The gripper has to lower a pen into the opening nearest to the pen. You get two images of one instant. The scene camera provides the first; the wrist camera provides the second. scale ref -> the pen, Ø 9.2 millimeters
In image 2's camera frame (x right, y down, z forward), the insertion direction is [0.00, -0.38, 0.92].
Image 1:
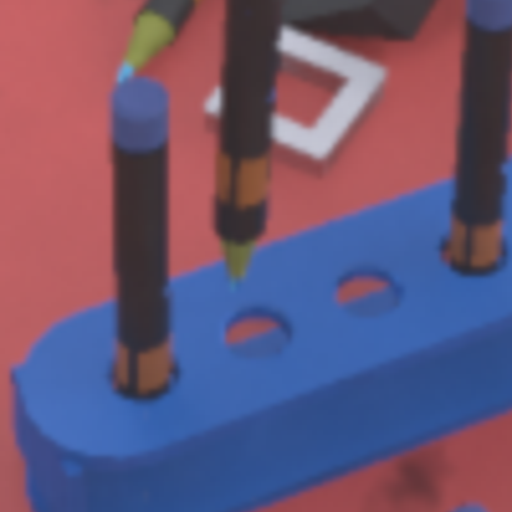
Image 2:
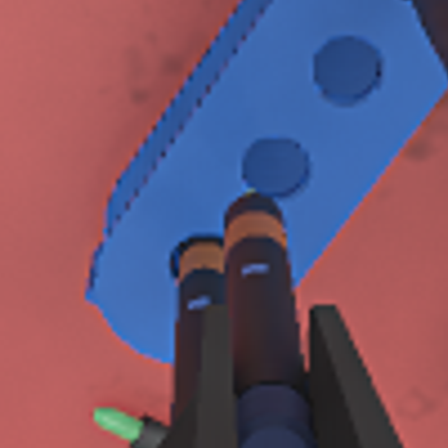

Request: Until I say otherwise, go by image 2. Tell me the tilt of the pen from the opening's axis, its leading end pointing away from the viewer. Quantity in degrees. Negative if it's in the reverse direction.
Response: 4.0
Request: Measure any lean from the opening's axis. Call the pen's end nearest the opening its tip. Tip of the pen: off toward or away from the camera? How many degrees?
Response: Away, 4.0°
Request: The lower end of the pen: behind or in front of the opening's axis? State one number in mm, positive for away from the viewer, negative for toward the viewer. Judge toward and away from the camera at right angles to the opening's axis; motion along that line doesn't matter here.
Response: 0.0
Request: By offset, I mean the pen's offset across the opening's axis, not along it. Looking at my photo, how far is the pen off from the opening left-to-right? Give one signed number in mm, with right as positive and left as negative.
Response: -4.2 mm
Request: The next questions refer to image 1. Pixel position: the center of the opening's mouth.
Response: (256, 330)
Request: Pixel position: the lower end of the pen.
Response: (235, 290)
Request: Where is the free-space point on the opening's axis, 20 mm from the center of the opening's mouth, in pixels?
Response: (258, 254)
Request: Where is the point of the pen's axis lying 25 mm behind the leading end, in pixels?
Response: (242, 186)
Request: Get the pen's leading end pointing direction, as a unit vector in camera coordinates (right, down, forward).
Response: [-0.09, 0.79, 0.60]
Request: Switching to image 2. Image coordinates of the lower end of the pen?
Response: (251, 191)
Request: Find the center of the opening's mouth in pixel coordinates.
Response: (274, 170)
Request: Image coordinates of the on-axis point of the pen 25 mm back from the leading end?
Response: (255, 241)
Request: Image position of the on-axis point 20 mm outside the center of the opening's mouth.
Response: (279, 215)
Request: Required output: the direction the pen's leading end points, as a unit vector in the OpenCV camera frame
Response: [0.00, -0.31, 0.95]
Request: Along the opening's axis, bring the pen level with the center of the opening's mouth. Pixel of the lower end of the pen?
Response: (249, 172)
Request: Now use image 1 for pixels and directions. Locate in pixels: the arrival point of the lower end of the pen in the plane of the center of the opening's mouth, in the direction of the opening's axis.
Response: (234, 322)
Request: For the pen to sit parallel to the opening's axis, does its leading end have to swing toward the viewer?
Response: no
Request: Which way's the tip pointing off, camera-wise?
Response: Toward the camera.
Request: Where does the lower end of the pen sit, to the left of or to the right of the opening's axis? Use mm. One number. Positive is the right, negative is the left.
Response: -3.8
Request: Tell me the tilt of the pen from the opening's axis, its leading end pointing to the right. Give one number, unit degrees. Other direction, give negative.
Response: -2.1
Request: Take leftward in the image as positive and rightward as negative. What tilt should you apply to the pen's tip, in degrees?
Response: -2.1°
